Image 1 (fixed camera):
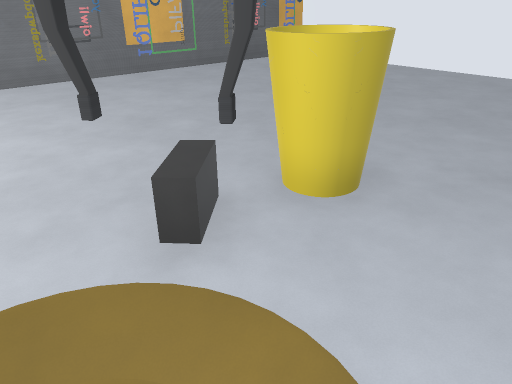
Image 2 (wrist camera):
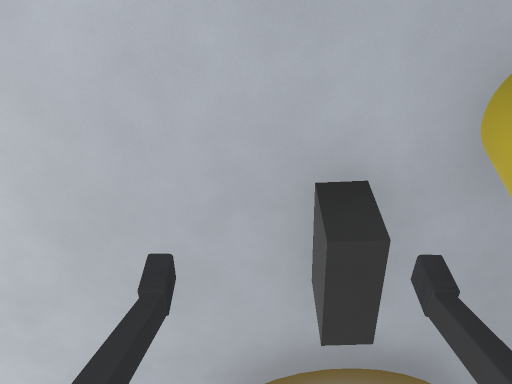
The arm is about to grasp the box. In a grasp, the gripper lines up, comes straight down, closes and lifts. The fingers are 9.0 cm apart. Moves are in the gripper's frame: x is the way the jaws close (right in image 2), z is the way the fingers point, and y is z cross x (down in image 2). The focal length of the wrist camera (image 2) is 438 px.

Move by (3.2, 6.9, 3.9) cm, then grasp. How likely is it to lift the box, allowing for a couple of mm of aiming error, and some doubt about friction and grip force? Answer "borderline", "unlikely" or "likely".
likely

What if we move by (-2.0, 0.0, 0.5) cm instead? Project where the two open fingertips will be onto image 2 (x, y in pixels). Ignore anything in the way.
(125, 256) and (357, 257)

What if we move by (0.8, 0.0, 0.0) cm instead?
(195, 266) and (433, 267)

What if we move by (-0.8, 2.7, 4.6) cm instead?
(177, 239) and (357, 240)

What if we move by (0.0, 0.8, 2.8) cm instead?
(186, 233) and (390, 234)

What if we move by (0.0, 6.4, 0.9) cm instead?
(190, 349) and (378, 350)
